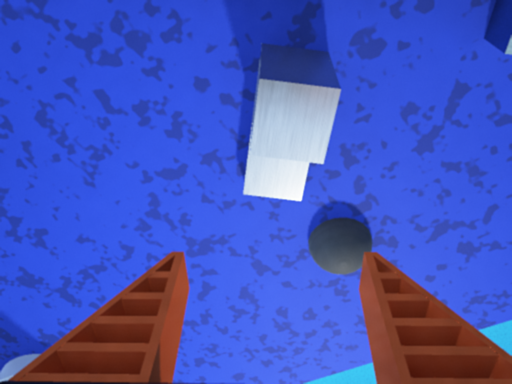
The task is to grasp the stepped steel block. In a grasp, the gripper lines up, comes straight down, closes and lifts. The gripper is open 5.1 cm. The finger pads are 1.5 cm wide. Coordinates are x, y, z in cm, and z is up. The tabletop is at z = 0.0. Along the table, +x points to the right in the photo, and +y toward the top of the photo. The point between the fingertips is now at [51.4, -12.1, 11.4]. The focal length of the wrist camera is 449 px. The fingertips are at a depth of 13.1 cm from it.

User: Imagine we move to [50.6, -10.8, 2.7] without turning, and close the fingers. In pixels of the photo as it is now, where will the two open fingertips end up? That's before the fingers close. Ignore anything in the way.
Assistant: [196, 108] and [312, 107]

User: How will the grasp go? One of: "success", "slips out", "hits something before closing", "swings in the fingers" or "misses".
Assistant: hits something before closing
